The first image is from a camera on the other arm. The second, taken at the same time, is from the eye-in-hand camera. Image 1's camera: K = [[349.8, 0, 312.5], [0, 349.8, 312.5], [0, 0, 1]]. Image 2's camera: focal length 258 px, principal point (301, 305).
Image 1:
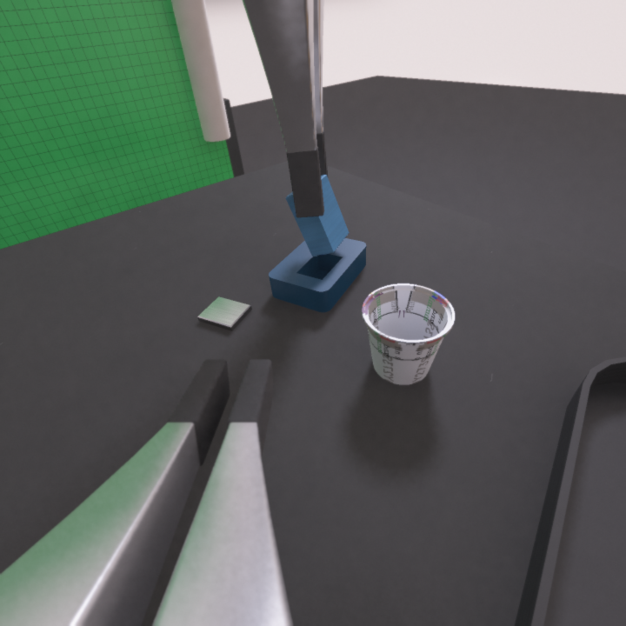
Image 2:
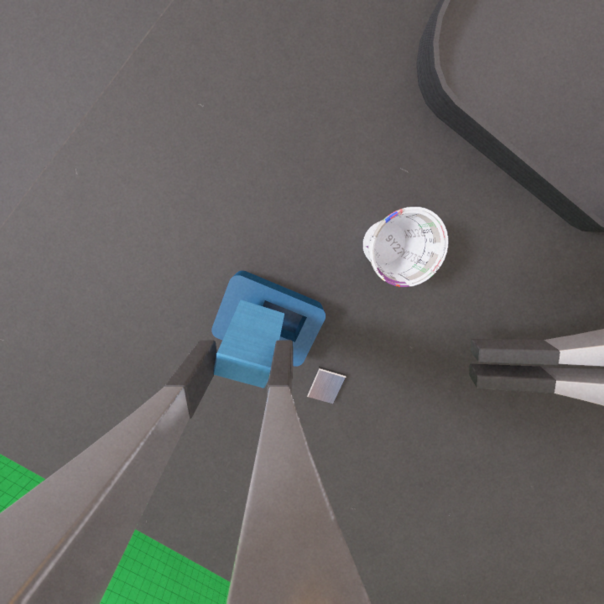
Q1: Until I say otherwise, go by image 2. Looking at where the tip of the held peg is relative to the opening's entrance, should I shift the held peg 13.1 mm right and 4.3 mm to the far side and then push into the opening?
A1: Not yet. Swing the held peg's back end 2.9° right and 20.9° to the near side, pivoting on its tip. Twist it 4.5° clockwise, as seen from its back end. Then make that move, and push it straight in.
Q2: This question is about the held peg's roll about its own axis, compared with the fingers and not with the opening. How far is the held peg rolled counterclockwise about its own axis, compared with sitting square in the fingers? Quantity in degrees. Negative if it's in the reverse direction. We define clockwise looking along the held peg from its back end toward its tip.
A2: -19.3
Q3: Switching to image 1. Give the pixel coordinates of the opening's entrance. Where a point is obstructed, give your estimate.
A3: (320, 264)
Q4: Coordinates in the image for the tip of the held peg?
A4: (331, 245)
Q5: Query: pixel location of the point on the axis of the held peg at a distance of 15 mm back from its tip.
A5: (322, 224)
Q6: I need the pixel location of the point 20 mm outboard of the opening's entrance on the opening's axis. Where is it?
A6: (317, 237)
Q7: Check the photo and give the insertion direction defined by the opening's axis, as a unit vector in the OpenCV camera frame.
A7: [0.08, 0.76, 0.65]
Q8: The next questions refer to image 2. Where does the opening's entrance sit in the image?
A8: (280, 321)
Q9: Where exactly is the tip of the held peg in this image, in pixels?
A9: (259, 316)
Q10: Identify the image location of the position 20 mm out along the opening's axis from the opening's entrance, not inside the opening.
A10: (279, 335)
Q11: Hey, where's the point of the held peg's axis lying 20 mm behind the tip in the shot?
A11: (252, 340)
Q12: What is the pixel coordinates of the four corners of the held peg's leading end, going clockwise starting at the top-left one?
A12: (241, 300), (283, 313), (276, 330), (237, 318)
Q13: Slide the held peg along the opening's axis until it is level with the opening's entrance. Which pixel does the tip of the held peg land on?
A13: (260, 311)
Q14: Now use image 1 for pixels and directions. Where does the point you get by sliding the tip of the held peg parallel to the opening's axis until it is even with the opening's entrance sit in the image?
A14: (331, 255)
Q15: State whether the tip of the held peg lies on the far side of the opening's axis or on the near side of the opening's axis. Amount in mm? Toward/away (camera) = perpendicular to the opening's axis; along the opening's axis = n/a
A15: 11.1 mm to the far side
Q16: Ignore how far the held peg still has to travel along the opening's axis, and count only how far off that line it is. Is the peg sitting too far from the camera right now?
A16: Yes
